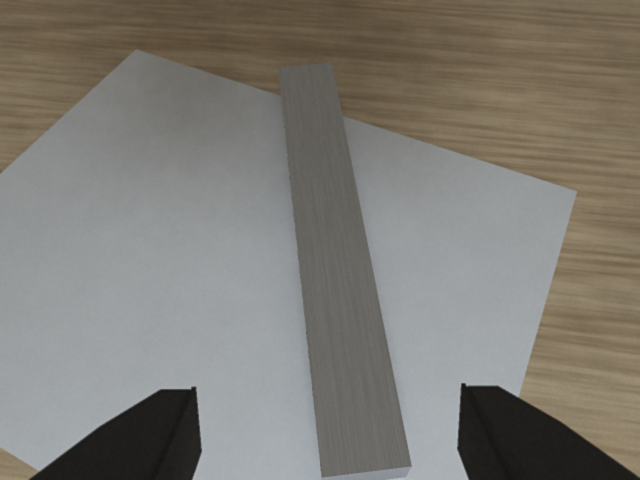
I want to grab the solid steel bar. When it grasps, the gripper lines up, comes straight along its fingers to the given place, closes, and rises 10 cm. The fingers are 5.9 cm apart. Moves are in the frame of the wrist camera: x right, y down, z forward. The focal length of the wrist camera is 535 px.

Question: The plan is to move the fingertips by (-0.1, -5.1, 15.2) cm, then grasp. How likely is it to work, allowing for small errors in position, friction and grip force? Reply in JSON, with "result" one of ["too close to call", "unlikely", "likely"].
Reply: {"result": "too close to call"}

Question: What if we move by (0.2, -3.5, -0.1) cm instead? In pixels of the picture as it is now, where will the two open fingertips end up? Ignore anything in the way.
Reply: (208, 264) and (468, 260)

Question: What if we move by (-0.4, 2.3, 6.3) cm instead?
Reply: (228, 424) and (400, 422)

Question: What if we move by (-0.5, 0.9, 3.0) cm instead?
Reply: (204, 414) and (412, 411)
